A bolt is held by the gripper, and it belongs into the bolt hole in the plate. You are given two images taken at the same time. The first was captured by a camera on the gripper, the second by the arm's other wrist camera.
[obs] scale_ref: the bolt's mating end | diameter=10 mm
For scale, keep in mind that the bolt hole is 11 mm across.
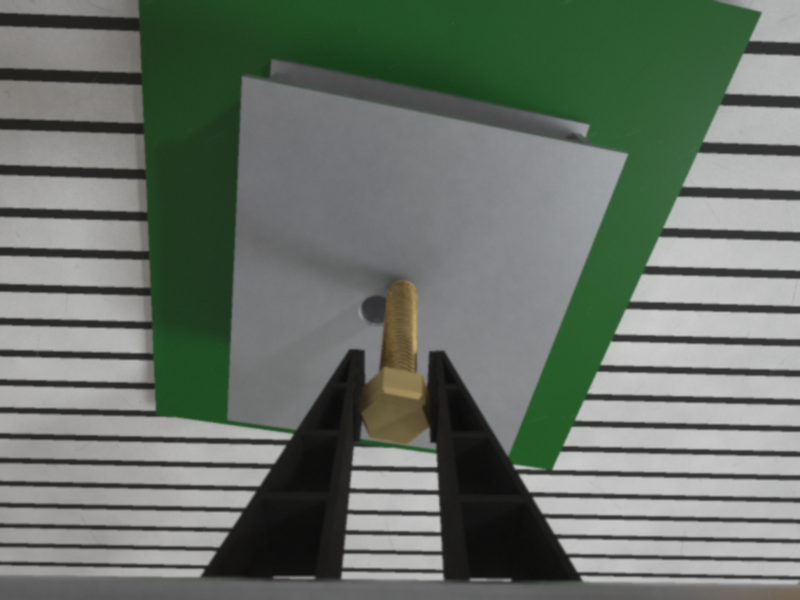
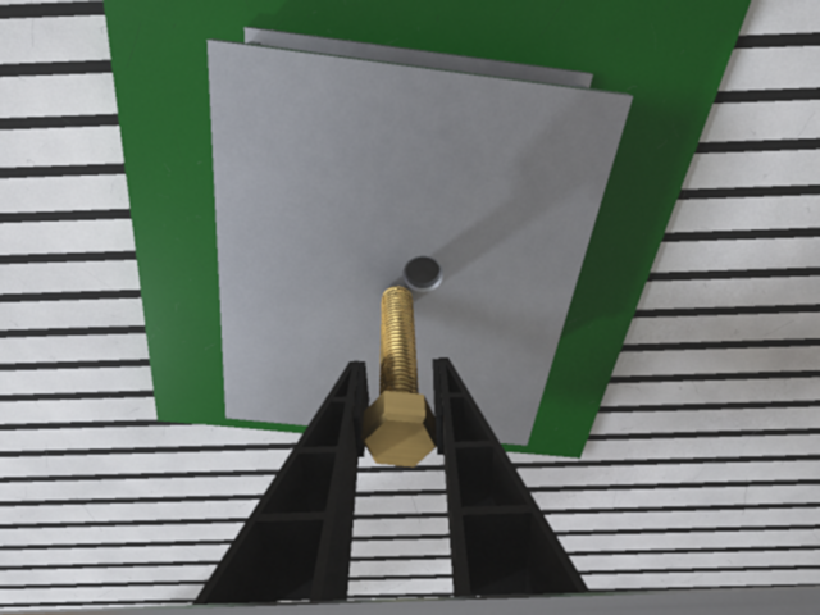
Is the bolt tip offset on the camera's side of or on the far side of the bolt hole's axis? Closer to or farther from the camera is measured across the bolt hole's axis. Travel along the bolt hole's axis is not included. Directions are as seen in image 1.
Camera's side
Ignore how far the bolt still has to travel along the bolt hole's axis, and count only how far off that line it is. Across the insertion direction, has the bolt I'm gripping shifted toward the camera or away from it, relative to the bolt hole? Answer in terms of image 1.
It has shifted toward the camera.
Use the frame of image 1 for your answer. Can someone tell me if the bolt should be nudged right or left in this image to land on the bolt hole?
It should be nudged left.
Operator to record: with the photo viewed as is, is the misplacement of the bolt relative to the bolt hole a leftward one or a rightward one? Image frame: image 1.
Rightward
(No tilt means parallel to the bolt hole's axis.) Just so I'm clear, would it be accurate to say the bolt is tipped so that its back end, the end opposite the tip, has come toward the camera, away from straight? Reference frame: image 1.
Yes
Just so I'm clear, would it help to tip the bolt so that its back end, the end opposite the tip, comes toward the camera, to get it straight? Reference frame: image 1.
No
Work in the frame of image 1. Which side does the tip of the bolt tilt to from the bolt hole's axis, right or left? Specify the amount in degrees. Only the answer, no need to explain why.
1° right
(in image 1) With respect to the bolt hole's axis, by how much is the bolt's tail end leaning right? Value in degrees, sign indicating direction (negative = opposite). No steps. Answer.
-1
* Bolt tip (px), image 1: (402, 293)
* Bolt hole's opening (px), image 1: (376, 310)
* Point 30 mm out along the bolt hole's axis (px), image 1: (372, 364)
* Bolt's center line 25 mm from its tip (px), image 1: (400, 333)
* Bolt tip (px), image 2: (397, 298)
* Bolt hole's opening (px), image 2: (423, 274)
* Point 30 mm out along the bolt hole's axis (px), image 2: (425, 325)
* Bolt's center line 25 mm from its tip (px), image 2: (398, 345)
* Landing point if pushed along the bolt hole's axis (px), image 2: (397, 297)
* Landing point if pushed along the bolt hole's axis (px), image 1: (402, 291)
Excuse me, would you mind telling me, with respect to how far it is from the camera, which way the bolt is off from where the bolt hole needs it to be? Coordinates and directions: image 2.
Too far from the camera
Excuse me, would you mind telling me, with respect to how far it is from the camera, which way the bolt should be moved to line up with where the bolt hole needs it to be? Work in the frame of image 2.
Nearer the camera
